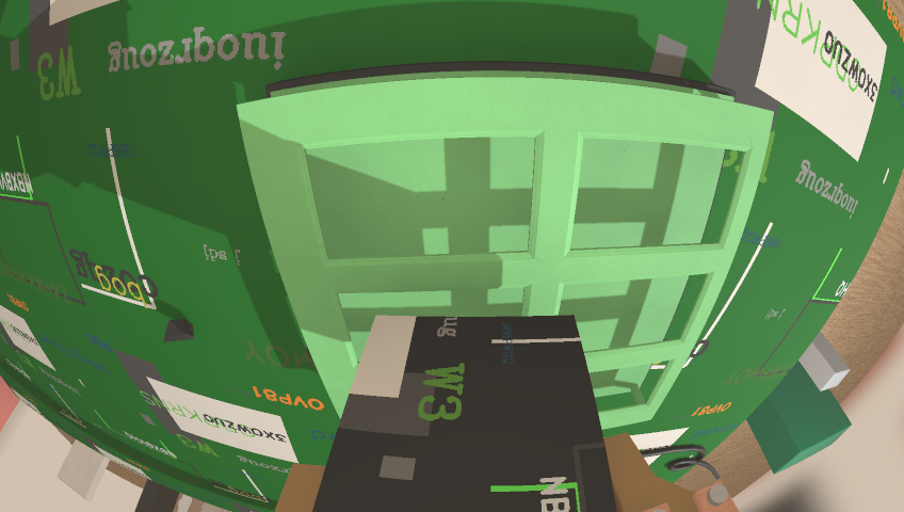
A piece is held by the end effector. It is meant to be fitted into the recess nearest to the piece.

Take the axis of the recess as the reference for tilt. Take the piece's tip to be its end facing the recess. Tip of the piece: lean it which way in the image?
Left
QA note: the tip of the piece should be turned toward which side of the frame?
Left
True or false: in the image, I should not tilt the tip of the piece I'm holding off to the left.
False
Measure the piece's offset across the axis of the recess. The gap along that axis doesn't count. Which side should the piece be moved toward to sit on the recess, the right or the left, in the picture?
left
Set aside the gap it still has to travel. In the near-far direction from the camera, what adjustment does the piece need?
Move it farther from the camera.
